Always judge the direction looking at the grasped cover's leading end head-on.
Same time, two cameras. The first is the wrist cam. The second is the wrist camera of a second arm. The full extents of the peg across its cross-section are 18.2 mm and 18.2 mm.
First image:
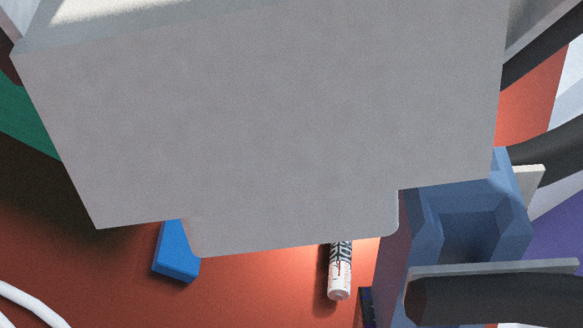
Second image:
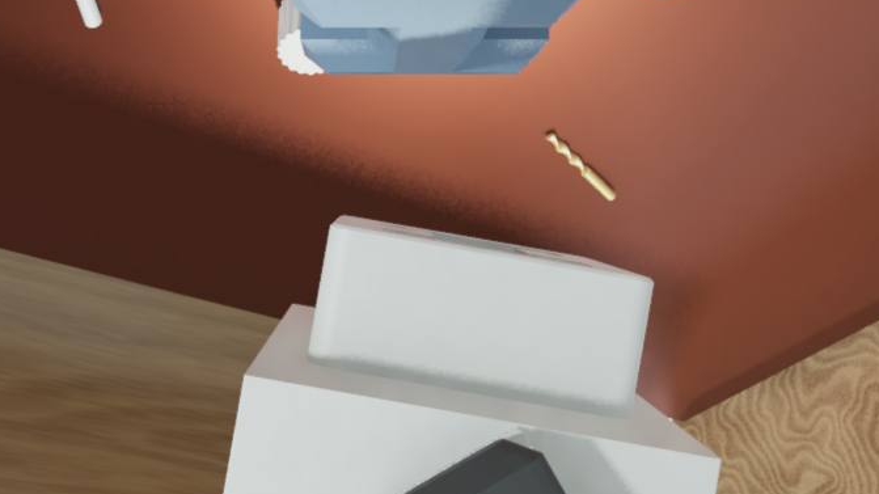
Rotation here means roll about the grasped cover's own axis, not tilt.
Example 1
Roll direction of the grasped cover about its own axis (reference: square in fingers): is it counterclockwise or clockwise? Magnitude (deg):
Counterclockwise, 2°
